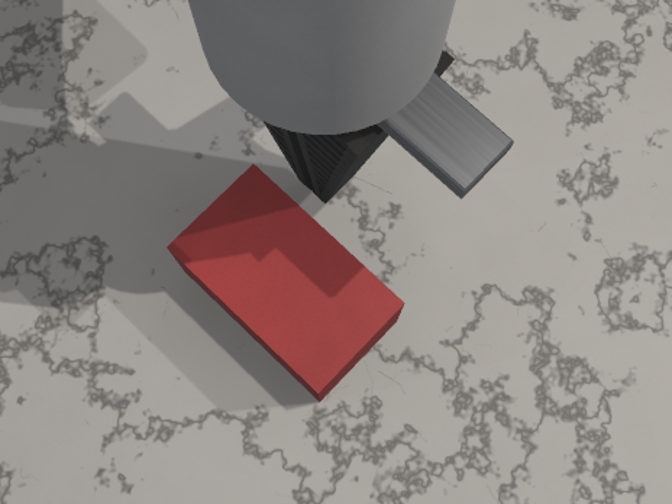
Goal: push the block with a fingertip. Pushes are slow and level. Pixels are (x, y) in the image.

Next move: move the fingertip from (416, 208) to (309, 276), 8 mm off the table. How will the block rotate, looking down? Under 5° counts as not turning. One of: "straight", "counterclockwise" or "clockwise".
straight
